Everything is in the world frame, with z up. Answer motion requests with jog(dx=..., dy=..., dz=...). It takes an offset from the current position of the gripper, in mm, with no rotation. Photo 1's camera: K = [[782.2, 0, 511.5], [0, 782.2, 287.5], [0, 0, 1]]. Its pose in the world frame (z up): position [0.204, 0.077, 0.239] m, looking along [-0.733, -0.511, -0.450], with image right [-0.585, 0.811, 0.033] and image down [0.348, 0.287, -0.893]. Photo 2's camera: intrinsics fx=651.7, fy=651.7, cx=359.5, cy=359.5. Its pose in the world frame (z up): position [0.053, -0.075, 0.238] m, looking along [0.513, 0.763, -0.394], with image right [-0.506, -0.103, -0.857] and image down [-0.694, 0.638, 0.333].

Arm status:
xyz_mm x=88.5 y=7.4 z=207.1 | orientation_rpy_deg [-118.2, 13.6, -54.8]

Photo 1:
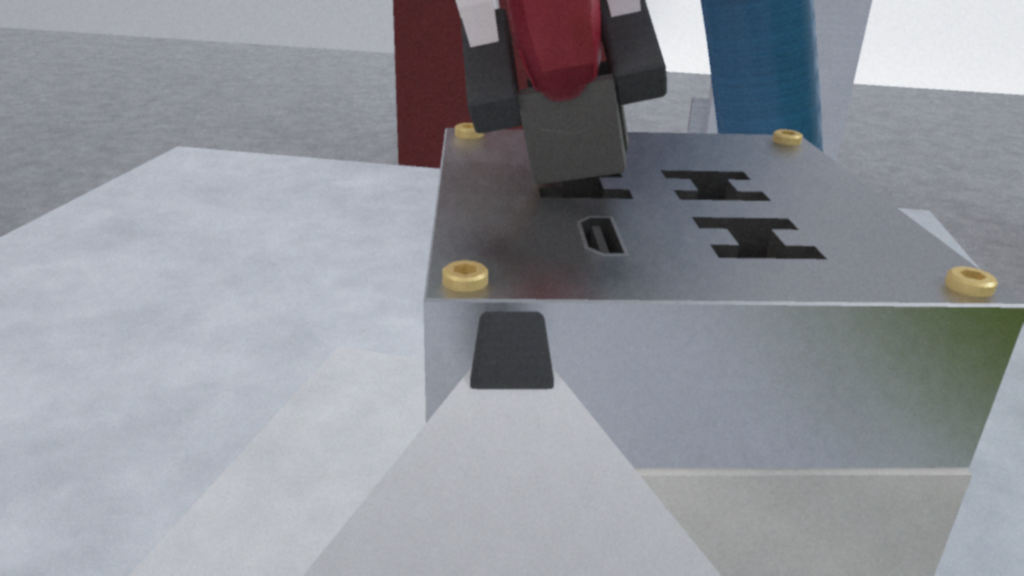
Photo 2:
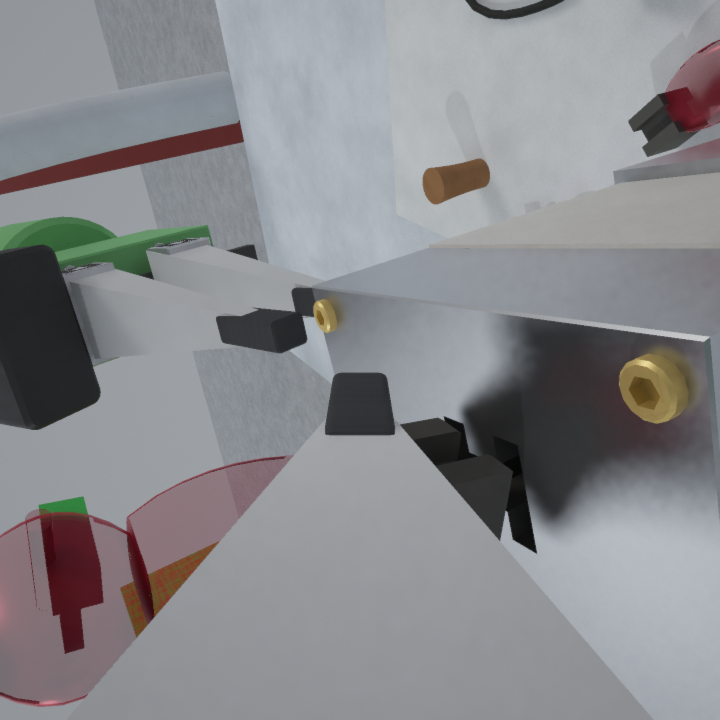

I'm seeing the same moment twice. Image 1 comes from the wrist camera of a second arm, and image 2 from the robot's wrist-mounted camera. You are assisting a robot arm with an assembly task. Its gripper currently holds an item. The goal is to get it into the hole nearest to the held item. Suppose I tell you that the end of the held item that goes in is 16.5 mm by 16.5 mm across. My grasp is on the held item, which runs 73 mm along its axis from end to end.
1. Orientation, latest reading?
[-118.2, 13.6, -54.8]
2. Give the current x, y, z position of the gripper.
x=88.5 y=7.4 z=207.1
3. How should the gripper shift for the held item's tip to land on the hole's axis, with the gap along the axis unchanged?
jog(dx=0.0, dy=-0.1, dz=0.0)
